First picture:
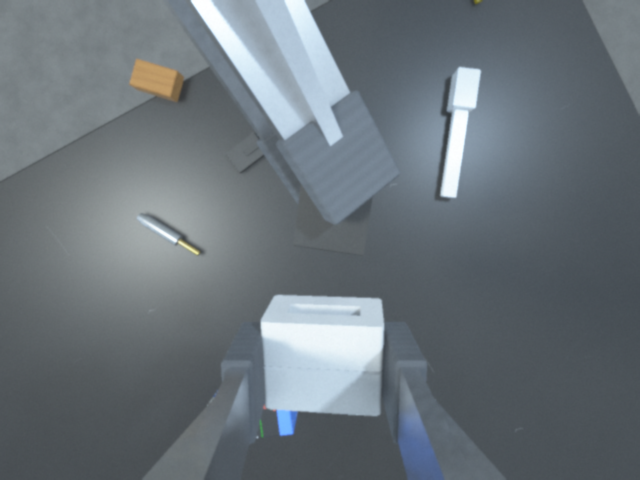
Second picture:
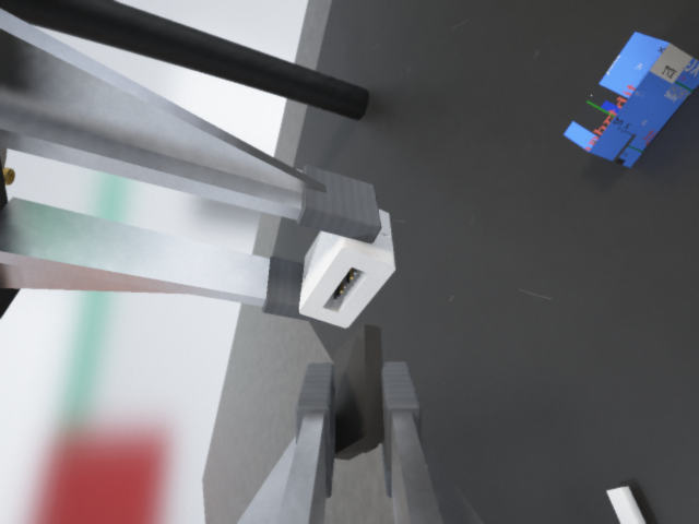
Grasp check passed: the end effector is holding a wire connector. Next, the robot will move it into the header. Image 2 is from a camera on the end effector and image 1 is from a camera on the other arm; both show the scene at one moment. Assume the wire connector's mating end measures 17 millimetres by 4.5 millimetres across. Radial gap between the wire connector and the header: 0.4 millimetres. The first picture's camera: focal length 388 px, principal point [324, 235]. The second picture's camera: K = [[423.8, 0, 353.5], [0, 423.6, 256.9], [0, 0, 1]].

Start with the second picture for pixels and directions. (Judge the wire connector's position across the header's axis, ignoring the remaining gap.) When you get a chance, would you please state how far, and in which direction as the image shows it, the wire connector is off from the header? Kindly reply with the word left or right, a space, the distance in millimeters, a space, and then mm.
right 3 mm
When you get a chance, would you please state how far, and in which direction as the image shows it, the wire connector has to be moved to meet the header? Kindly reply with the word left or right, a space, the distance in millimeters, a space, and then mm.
left 3 mm
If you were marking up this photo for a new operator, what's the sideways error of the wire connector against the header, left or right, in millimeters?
Right, 3 mm
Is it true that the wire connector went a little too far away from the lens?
Yes
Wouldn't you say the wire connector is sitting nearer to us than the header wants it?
No
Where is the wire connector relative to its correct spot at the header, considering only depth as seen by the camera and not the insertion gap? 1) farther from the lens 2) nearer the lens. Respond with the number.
1
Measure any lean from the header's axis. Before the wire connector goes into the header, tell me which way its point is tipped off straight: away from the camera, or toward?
Toward
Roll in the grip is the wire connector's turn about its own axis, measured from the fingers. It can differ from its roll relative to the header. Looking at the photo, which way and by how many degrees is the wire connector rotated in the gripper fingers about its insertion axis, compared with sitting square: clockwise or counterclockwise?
clockwise, 27°
